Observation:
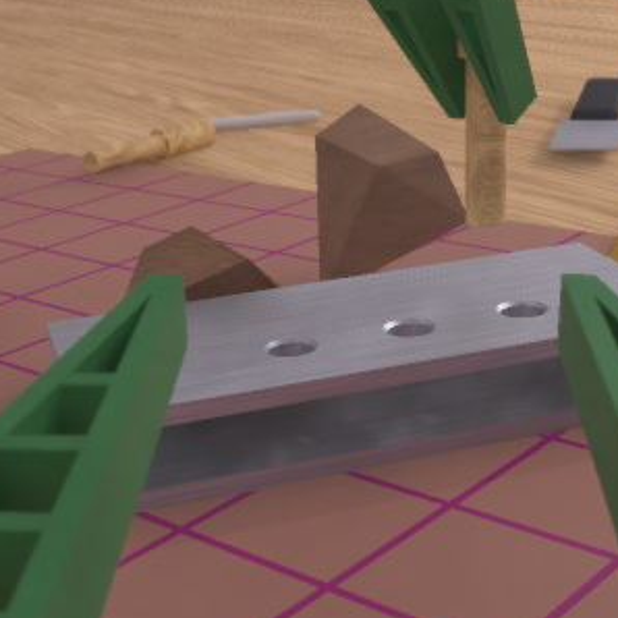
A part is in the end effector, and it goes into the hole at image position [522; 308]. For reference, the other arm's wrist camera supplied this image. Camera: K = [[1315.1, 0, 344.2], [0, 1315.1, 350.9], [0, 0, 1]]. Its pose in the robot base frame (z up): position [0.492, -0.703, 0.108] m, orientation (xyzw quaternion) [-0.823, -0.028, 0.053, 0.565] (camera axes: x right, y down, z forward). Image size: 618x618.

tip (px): (485, 223)
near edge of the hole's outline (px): (522, 316)
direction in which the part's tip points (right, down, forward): [0.03, 0.96, 0.29]
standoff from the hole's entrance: 0.013 m
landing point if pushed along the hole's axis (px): (486, 280)
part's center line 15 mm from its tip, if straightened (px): (484, 153)
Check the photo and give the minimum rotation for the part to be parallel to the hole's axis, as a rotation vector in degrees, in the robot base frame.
[4, -1, 0]
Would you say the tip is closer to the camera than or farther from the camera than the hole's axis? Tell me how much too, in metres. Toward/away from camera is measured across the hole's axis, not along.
0.019 m farther
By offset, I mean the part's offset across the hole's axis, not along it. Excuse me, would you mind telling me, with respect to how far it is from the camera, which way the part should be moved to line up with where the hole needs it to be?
Nearer the camera
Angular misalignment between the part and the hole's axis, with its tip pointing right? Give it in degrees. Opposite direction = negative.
-1
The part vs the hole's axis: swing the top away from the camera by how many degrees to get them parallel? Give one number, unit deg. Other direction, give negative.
-4
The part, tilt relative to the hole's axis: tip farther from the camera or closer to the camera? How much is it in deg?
4° closer
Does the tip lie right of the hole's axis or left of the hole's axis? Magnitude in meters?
0.007 m left
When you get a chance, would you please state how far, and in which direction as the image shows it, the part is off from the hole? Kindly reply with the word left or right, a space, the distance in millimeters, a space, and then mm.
left 7 mm
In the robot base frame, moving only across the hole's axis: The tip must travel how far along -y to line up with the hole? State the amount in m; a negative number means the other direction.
+0.019
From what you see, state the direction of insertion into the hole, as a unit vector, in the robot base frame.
[0.00, 0.00, -1.00]
